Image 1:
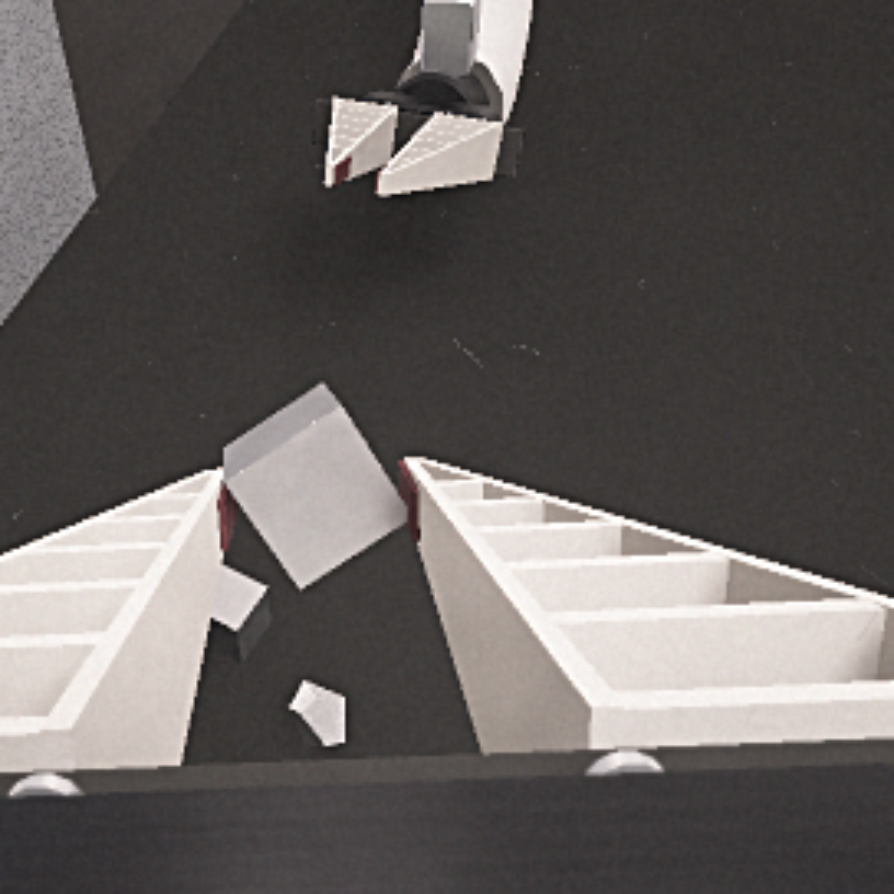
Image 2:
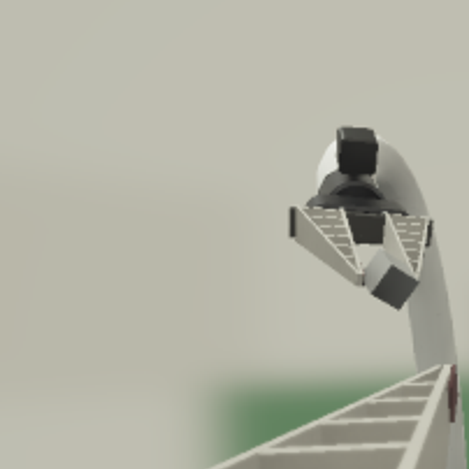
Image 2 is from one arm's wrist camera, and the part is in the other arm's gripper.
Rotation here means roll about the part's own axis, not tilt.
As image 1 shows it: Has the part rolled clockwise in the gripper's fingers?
no
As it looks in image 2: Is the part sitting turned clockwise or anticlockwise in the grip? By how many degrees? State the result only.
30.0° clockwise
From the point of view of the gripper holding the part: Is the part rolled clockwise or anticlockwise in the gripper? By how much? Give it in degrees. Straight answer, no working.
30.0° anticlockwise
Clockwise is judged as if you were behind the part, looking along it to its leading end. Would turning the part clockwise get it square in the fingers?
yes
